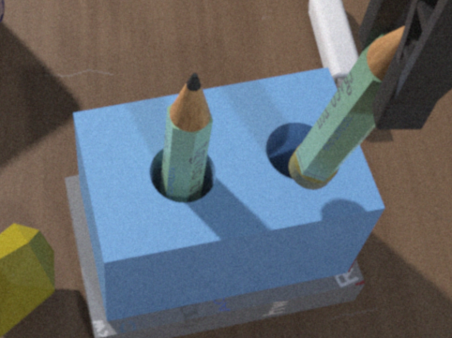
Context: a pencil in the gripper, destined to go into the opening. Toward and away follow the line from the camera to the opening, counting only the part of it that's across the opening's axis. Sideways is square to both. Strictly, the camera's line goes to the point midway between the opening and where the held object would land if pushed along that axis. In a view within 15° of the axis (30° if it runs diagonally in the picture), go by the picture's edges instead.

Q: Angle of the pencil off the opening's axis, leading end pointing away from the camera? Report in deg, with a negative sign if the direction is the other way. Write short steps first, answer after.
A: If it were straight, the pencil would be seen about 29° from end-on
It's seen about 19° from end-on
Its tail end leans 29 - 19 = 10° nearer to the camera, so its leading end points further from the camera
Answer: 10
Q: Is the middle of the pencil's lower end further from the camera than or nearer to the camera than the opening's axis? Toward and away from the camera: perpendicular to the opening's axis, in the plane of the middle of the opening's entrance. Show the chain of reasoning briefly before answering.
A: Leading end at [310, 169], opening at [298, 150]
Gap along the axis ≈ 6.9 mm
Pushed straight in, it lands at [305, 181]
Its miss has a component of 26.6 px nearer to the camera
Scale that way ≈ 3.46 px/mm
Offset = 26.6 / 3.46 = 7.7 mm
Answer: Nearer
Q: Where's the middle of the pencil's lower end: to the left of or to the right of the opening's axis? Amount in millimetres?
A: 4.2 mm right
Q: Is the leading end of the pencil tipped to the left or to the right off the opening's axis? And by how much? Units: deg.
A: 5° left
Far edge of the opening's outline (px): [308, 124]
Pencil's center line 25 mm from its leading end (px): [333, 138]
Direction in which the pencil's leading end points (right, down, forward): [0.01, 0.38, 0.93]
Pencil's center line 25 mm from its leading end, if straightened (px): [330, 118]
